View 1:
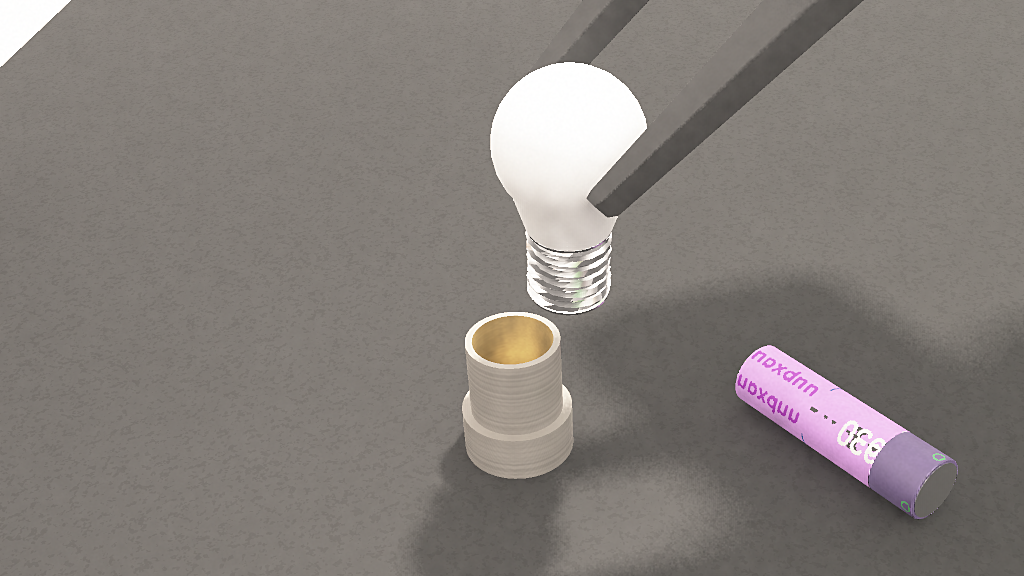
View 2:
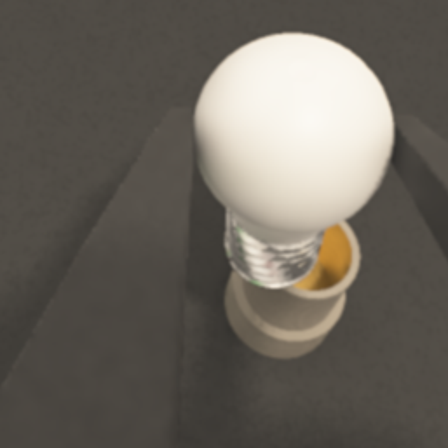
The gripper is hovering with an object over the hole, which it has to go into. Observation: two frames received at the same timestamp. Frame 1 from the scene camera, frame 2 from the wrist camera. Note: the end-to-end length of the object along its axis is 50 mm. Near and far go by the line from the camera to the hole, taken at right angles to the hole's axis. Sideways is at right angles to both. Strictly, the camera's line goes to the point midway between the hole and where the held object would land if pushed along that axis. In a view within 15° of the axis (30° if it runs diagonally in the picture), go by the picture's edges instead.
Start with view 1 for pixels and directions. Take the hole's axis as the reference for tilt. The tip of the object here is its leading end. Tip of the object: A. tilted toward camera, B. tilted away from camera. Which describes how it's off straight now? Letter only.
B
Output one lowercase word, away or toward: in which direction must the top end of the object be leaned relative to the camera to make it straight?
away
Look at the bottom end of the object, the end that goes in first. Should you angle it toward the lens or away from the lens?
toward
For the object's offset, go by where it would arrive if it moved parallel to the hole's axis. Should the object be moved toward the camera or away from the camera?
away from the camera
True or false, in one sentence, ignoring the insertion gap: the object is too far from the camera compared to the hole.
False, it is not too far from the camera.
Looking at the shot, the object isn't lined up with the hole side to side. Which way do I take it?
Left
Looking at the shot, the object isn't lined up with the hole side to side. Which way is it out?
Right
